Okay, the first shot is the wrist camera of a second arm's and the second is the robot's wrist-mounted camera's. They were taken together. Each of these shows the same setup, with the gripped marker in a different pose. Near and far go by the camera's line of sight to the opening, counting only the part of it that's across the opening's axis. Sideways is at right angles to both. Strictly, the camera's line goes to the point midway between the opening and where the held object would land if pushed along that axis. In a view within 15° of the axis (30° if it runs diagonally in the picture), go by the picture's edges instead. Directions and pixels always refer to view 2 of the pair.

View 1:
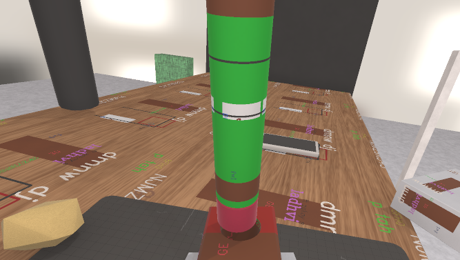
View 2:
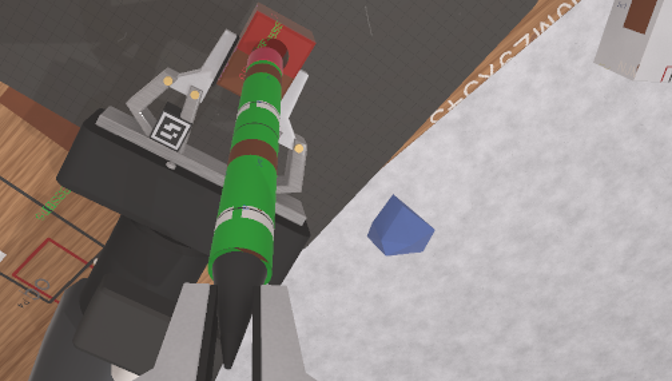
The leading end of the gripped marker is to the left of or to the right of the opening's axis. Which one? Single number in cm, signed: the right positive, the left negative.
-0.22
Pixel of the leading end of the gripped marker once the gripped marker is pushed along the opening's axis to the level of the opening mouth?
(265, 58)
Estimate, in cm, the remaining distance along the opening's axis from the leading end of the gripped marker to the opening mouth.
0.60 cm

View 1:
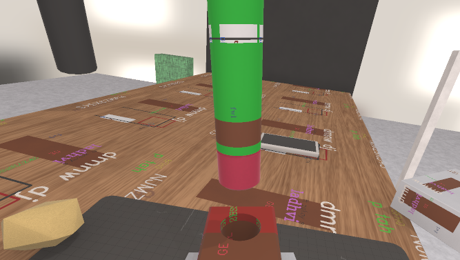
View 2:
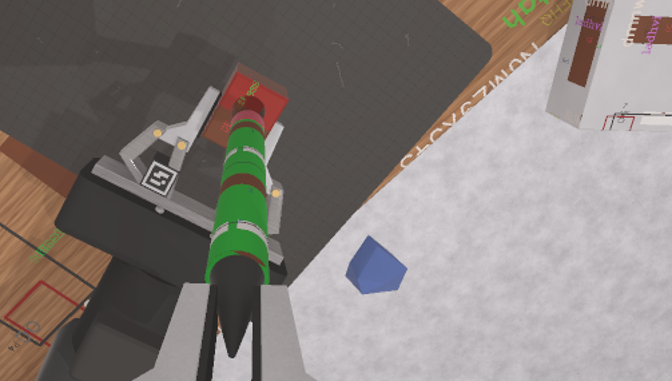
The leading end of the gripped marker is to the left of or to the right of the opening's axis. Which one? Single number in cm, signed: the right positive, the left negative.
0.00
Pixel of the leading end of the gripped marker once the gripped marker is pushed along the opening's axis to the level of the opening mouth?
(248, 111)
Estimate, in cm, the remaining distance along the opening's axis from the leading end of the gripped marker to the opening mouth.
2.30 cm

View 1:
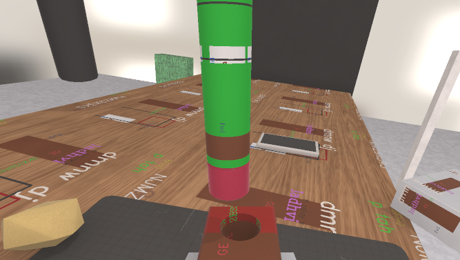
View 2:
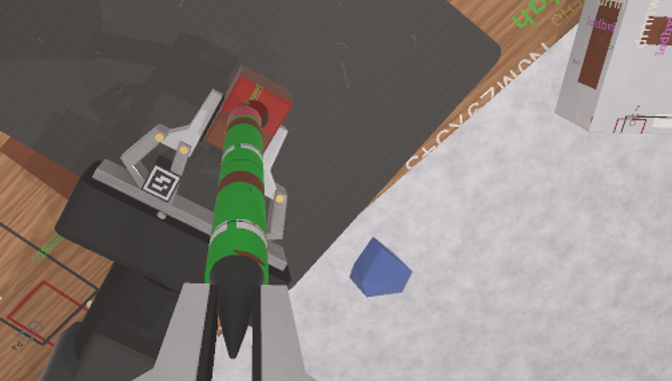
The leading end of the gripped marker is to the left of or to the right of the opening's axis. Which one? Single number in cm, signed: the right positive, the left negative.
-0.35
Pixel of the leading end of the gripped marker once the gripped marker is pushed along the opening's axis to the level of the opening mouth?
(245, 110)
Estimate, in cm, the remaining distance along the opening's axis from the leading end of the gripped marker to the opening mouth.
1.74 cm

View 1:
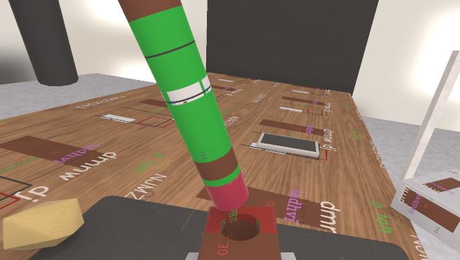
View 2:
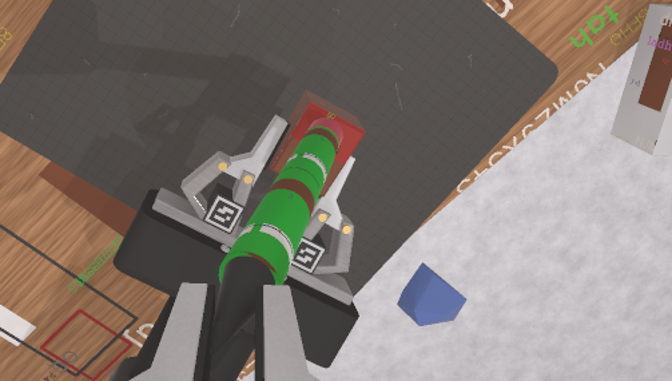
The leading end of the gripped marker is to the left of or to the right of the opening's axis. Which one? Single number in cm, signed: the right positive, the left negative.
0.35
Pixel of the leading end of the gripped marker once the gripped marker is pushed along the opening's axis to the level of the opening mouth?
(323, 127)
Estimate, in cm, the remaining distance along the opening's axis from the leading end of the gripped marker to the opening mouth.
0.87 cm
